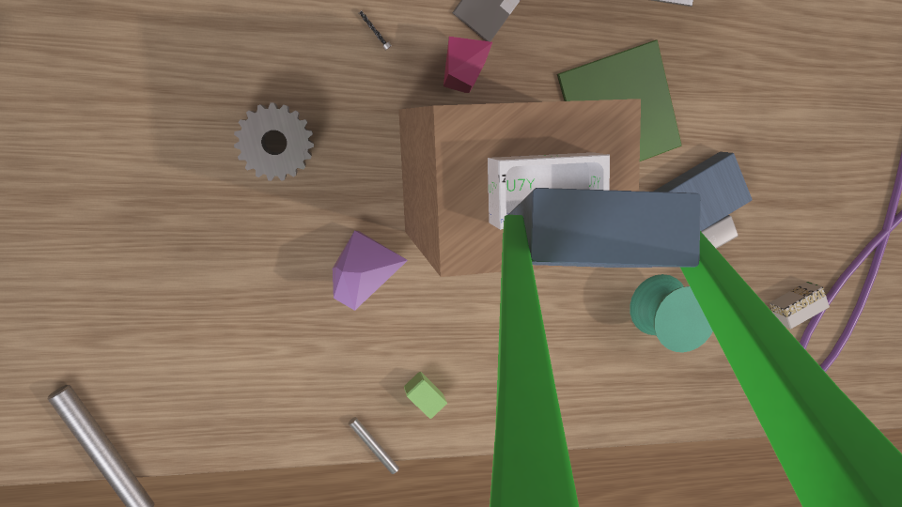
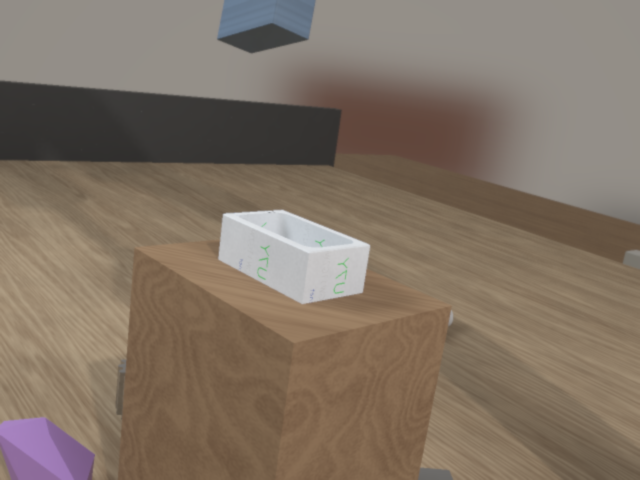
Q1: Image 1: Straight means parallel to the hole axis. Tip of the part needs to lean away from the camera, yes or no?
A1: No

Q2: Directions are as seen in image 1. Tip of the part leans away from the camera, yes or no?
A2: Yes

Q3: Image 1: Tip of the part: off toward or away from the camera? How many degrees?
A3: Away, 16°

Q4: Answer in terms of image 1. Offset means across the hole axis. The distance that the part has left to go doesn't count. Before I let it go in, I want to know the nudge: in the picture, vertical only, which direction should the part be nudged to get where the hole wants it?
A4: Up

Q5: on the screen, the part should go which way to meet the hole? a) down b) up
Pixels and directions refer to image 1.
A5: b

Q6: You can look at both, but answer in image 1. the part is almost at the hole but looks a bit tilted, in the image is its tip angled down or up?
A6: its tip is angled down.

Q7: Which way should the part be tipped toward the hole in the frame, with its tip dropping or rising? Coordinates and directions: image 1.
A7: rising

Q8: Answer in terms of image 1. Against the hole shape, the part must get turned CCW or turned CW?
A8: CCW

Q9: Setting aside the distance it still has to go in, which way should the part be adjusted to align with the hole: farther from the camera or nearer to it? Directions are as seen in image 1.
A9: Farther

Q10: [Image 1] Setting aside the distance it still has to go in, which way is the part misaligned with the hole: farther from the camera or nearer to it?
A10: Nearer

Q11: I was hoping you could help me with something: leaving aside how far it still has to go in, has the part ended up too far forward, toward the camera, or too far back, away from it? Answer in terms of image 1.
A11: forward
